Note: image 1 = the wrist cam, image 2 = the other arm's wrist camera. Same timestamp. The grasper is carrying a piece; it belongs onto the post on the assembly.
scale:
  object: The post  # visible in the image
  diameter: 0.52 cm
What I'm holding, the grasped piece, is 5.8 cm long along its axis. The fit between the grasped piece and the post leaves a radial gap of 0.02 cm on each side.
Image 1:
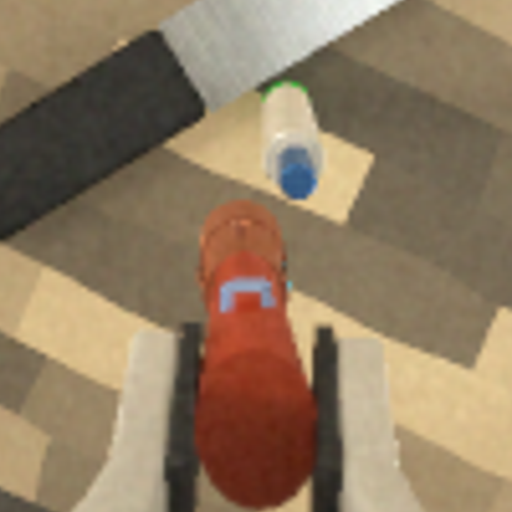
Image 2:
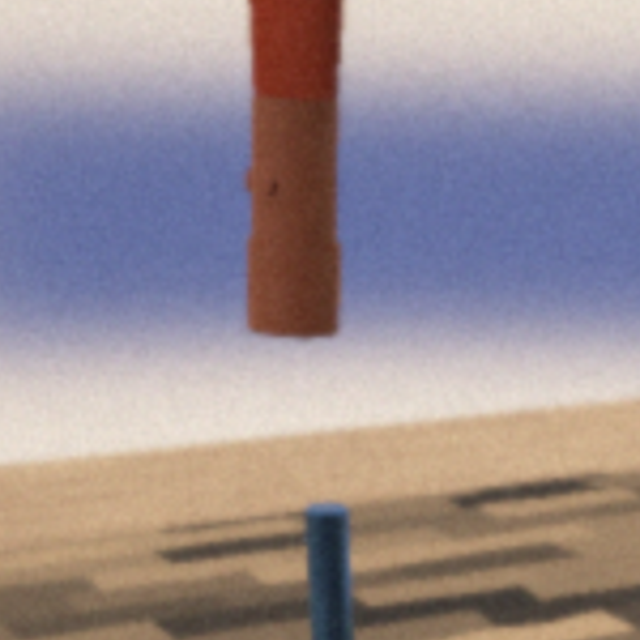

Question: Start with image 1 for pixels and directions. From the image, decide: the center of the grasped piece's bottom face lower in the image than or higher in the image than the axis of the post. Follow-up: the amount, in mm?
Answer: 3.2 mm lower

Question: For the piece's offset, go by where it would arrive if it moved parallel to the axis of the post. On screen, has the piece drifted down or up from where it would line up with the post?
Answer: Down

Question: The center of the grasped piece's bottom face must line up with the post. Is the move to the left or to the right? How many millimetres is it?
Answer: 7.5 mm right

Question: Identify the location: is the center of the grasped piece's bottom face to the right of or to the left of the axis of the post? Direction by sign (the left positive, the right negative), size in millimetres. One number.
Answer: 7.5

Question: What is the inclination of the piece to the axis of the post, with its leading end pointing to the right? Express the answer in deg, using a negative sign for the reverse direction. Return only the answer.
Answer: -2

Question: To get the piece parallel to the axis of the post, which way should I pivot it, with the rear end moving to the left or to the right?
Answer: left

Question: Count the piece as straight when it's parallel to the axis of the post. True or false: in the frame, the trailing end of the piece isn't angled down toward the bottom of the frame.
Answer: False
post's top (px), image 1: (298, 182)
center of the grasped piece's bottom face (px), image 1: (241, 238)
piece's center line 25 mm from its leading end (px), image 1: (246, 300)
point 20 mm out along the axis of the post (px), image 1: (301, 210)
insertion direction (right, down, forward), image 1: [0.01, -0.15, 0.99]
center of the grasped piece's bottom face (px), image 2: (293, 331)
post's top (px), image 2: (326, 507)
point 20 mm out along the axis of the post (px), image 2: (318, 334)
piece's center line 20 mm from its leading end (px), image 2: (295, 134)
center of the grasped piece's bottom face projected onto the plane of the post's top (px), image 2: (303, 524)
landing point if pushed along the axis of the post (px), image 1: (244, 205)

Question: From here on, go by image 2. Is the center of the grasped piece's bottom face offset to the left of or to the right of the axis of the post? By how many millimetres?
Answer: 2.7 mm left

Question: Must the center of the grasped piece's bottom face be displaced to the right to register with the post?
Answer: yes

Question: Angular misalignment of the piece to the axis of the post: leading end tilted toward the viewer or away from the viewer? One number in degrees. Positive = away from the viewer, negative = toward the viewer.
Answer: 0
